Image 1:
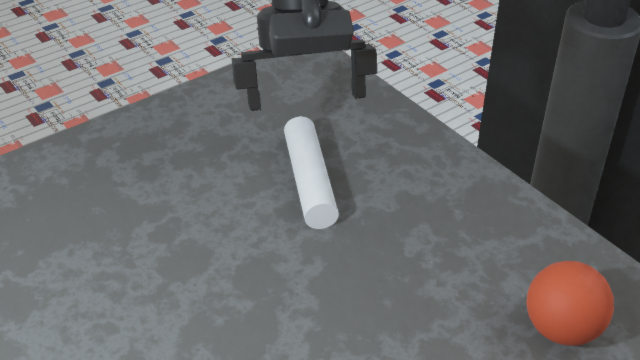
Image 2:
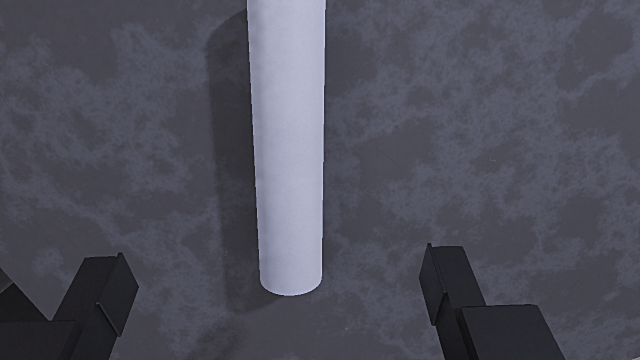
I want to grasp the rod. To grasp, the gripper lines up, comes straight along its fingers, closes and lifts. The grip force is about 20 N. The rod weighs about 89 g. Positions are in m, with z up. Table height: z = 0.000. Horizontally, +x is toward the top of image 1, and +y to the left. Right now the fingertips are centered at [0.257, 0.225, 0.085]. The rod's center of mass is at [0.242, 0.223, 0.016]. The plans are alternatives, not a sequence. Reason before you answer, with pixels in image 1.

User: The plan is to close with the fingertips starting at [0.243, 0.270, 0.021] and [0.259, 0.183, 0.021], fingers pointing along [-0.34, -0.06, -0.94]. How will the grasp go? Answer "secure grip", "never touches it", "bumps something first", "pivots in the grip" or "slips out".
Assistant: Open fingertips: [260, 165] and [350, 155]
Their height above the table: 0.021 m
Way in: clear.
The fingers overlap it by 0.014 m from their tips.
Width at the pads: 0.030 m
Once gripped, the pads press on it about 10° from head-on.
Weight: about 89 g
Center of mass: [309, 170]
The pads can hold that.
Answer: secure grip

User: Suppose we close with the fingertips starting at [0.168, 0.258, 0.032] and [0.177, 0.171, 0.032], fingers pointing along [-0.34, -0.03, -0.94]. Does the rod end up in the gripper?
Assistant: Open fingertips: [268, 209] and [367, 203]
Their height above the table: 0.032 m
Way in: clear.
The fingers overlap it by 0.002 m from their tips.
They meet a corner or a slope.
That's too steep for friction to hold.
Answer: No

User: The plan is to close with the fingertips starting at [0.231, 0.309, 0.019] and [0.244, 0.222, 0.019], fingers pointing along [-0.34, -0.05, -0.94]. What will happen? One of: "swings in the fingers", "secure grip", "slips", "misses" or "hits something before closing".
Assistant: Open fingertips: [219, 174] and [310, 165]
Their height above the table: 0.019 m
Way in: a finger hits the rod at [309, 148].
Answer: hits something before closing

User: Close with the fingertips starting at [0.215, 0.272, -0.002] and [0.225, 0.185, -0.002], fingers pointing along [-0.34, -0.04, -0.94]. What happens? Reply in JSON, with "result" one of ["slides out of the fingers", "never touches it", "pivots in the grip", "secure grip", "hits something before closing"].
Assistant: Open fingertips: [257, 202] and [349, 195]
Their height above the table: -0.002 m
Way in: a finger hits the table at [256, 194].
Answer: {"result": "hits something before closing"}

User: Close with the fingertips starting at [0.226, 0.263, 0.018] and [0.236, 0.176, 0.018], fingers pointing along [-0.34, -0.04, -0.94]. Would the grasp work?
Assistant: Open fingertips: [266, 179] and [358, 172]
Their height above the table: 0.018 m
Way in: clear.
The fingers overlap it by 0.017 m from their tips.
Width at the pads: 0.030 m
Once gripped, the pads press on it about 5° from head-on.
Weight: about 89 g
Center of mass: [309, 170]
The pads can hold that.
Answer: Yes.

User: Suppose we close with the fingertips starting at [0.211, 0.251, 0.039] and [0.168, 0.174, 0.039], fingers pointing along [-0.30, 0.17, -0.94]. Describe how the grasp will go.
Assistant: Open fingertips: [278, 172] and [363, 204]
Their height above the table: 0.039 m
Way in: clear.
Between the pads: nothing. They close 0.005 m short of it.
Answer: The fingers miss it, and close on air.

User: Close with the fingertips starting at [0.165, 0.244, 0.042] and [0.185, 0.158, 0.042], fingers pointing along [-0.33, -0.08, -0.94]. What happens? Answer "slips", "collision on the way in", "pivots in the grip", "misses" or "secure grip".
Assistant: Open fingertips: [284, 204] and [381, 189]
Their height above the table: 0.042 m
Way in: clear.
Between the pads: nothing. They close 0.009 m short of it.
Answer: misses
